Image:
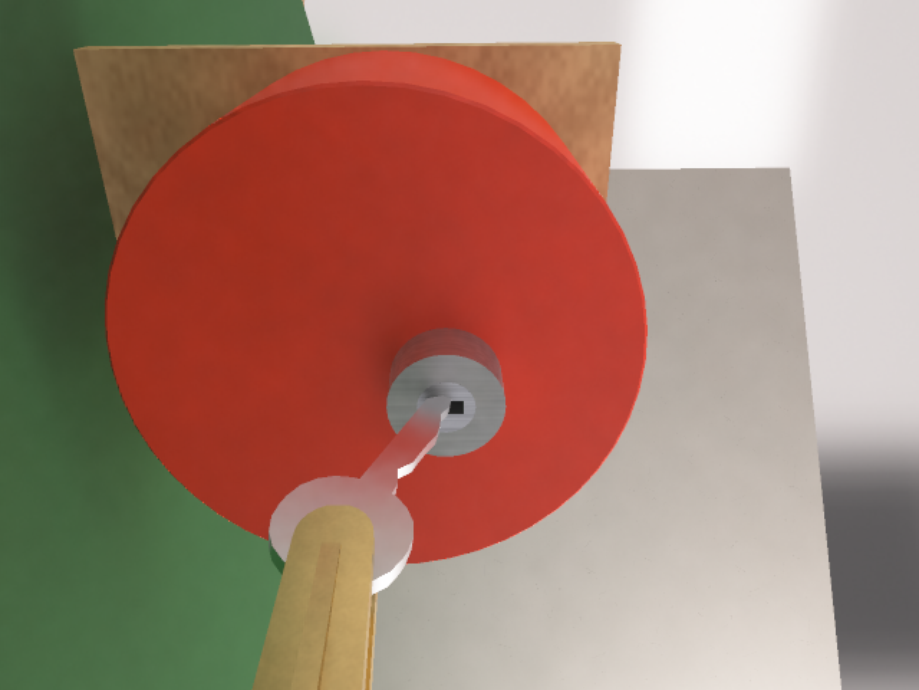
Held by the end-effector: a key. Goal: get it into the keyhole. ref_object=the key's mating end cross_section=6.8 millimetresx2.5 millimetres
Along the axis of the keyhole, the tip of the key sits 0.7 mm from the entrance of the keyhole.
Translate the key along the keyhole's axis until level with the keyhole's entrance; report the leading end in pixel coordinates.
(446, 400)

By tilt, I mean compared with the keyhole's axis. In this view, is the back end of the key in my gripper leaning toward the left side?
Yes

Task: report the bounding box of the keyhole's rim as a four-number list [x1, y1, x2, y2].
[428, 401, 463, 414]

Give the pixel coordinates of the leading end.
(446, 401)

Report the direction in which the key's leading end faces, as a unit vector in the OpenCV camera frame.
[0.39, -0.45, 0.80]

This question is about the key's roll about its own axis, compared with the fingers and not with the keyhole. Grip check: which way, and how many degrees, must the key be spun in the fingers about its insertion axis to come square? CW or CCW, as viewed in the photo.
CCW 8°

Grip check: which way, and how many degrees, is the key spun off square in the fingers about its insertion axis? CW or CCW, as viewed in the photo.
CW 8°

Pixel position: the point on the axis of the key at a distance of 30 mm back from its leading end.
(381, 483)

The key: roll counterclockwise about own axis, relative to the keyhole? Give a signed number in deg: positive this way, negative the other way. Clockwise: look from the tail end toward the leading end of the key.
-11

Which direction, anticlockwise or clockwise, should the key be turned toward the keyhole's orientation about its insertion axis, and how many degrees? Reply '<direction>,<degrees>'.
anticlockwise,11

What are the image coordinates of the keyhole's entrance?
(446, 407)

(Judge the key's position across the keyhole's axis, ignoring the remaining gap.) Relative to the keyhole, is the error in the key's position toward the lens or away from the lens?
Toward the lens

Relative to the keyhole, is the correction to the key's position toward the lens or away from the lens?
Away from the lens
